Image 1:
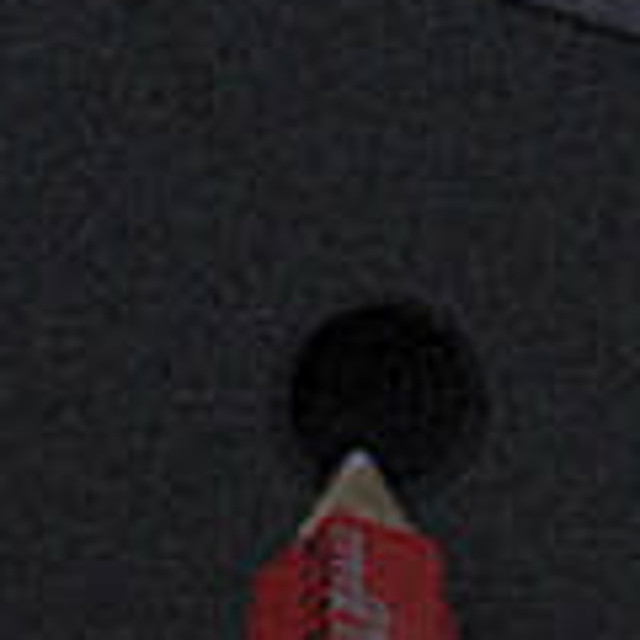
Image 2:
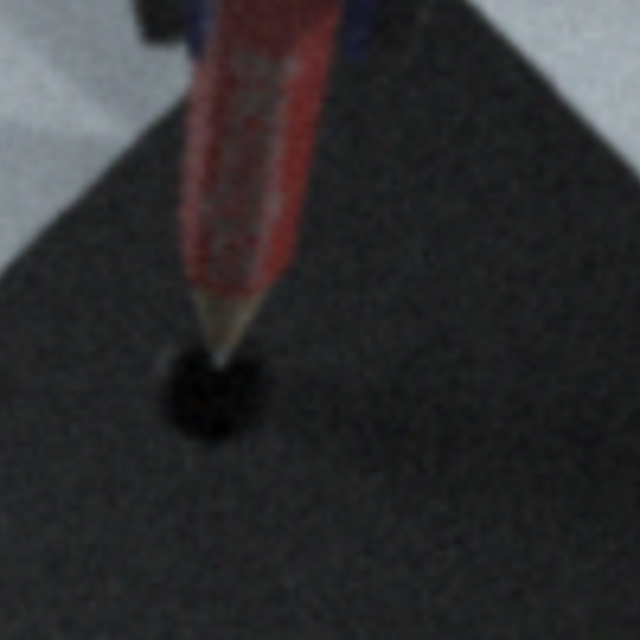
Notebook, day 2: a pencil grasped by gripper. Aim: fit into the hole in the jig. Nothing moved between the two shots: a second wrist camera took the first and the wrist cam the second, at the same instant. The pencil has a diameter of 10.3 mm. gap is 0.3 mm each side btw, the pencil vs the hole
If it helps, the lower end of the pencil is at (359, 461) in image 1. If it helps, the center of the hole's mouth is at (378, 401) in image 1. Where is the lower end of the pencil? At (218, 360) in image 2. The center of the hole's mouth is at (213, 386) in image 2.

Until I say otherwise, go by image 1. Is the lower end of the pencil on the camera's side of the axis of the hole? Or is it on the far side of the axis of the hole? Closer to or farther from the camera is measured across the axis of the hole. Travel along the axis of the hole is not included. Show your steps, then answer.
Image 1: leading end at (359, 461), hole at (378, 401)
Image 2: leading end at (218, 360), hole at (213, 386)
Let g be the gap along the axis, d the offset away from image 1's camera, and s the offset to the right in image 1
s ≈ -1.4 mm
In image 1 it looks 3.1 mm out along the axis: 0.27 g + 0.96 d + 0.01 s = 3.1
In image 2 it looks 2.4 mm out along the axis: 0.43 g - 0.29 d + 0.85 s = 2.4
Solving: g = 8.9 mm, d = 0.8 mm
Final answer: Far side
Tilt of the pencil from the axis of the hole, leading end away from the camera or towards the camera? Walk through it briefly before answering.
If it were straight, the pencil would be seen about 17° from end-on
It's seen about 18° from end-on
Its rear end leans 18 - 17 = 1° away from the camera, so its leading end points towards the camera
Final answer: Towards
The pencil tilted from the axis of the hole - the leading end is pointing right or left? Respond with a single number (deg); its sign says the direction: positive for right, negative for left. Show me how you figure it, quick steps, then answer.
Leading end at (359, 461)
20 mm back along its center line: (357, 593)
If it were straight, that would be at (366, 581)
The difference has a component of 9.9 px left
At about 20.32 px/mm, that's 9.9 / 20.32 = 0.5 mm
Its rear end leans asin(0.5 / 20) = 1° that way, so its leading end points right
Final answer: +1
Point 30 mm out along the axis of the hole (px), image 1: (393, 572)
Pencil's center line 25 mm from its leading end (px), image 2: (235, 230)
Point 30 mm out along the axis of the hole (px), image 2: (227, 226)
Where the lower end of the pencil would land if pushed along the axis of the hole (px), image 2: (214, 401)
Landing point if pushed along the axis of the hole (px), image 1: (356, 416)
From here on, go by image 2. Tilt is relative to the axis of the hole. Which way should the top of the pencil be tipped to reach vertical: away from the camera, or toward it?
away
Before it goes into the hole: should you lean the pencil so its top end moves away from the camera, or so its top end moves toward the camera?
away
